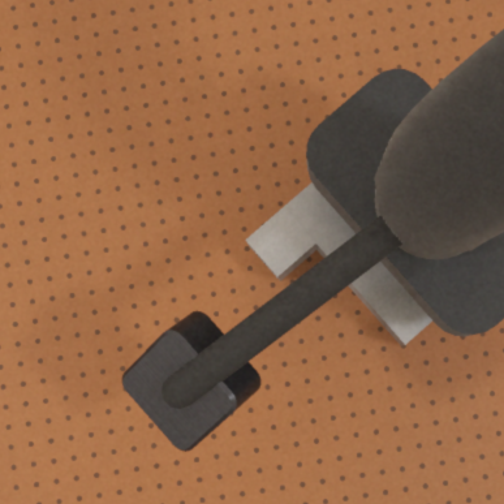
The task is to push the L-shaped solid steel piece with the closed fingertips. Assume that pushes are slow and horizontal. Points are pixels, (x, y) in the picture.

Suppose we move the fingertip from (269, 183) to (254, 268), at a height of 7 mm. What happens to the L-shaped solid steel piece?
It slides, and turns counterclockwise by about 25° (seen from above).
